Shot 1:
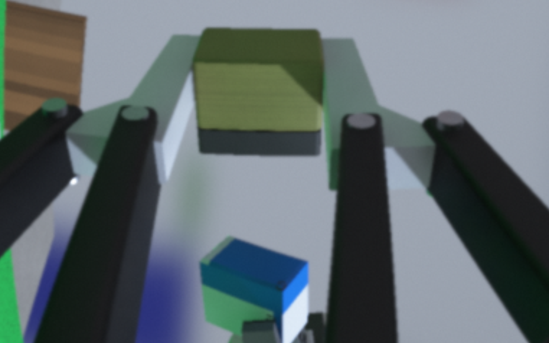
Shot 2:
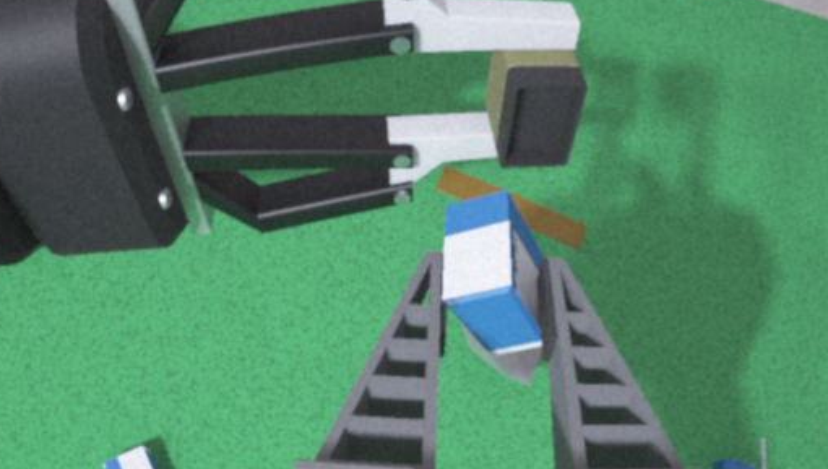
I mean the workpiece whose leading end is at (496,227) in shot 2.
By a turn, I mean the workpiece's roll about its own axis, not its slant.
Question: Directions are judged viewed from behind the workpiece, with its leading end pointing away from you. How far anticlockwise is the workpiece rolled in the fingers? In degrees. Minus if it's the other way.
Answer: 28

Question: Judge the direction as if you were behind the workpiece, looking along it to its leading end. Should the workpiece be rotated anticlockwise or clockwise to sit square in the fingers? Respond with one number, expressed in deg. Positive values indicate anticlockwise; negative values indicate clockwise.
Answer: -28
